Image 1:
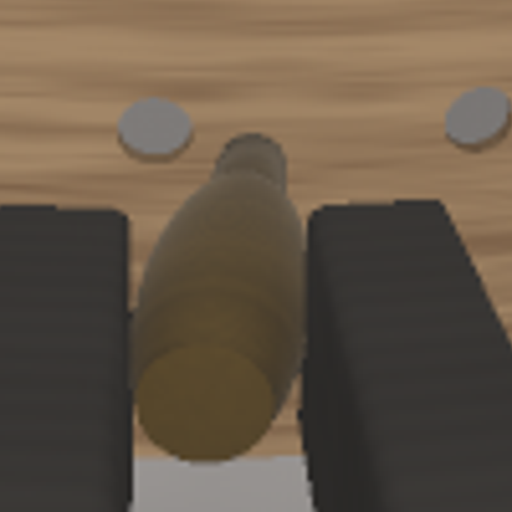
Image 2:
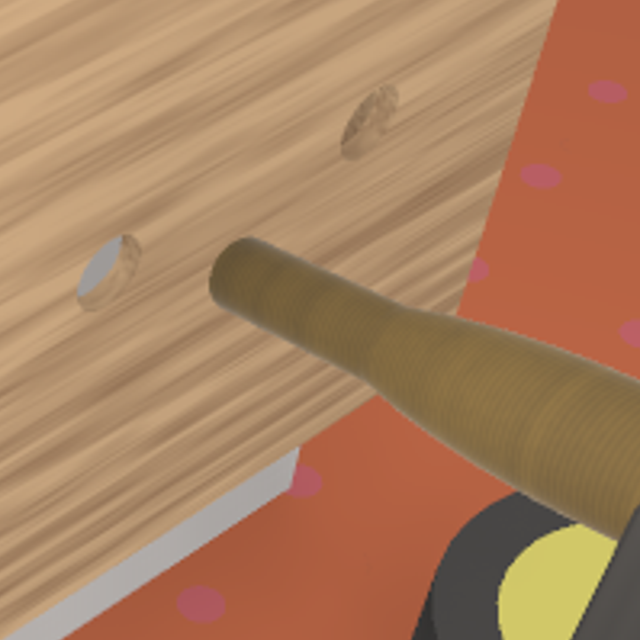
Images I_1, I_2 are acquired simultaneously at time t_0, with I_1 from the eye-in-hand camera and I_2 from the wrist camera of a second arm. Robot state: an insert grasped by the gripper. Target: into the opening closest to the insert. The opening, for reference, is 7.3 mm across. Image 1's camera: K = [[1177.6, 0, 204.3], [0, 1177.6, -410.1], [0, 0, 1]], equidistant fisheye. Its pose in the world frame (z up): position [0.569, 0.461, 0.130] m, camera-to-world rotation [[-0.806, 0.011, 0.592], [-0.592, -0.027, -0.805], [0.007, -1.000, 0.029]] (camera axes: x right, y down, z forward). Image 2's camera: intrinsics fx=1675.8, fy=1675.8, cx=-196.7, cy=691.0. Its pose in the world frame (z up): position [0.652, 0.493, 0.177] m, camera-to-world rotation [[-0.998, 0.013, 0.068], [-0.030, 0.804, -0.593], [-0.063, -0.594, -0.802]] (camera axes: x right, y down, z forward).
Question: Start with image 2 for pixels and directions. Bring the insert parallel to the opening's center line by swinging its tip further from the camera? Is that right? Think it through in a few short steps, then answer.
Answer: If it were straight, the insert would be seen about 61° from end-on
It's seen about 46° from end-on
Its tail end leans 61 - 46 = 15° nearer to the camera, so its tip points further from the camera
Answer: No
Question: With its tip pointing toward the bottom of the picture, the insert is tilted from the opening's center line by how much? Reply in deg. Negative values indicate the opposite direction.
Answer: 5
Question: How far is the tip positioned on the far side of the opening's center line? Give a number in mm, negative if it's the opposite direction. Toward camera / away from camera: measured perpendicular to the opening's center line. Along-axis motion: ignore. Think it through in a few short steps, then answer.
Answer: Image 2: tip at [237, 272], opening at [109, 273]
Image 1: tip at [251, 166], opening at [154, 131]
Let g be the gap along the axis, d the offset away from image 2's camera, and s the offset downward in image 2
s ≈ -6.1 mm
In image 2 it looks 8.8 mm out along the axis: 0.85 g + 0.53 d + 0.01 s = 8.8
In image 1 it looks 8.9 mm across the axis (right is positive): 0.69 d - 0.72 s = 8.9
Solving: g = 6.4 mm, d = 6.5 mm
Answer: 6.5
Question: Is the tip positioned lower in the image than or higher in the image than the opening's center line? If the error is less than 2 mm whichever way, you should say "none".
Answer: Higher
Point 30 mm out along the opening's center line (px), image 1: [152, 294]
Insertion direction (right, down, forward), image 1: [-0.03, 0.03, 1.00]
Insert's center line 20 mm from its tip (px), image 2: [408, 355]
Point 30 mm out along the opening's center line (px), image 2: [378, 468]
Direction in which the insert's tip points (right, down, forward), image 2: [-0.47, -0.50, 0.73]
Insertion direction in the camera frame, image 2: [-0.59, -0.62, 0.51]
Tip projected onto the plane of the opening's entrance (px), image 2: [184, 236]
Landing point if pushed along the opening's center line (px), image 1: [247, 137]
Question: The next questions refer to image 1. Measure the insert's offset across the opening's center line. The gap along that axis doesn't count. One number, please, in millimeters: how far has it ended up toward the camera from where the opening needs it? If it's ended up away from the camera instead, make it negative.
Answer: -1.3 mm
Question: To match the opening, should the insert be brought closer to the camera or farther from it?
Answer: Closer
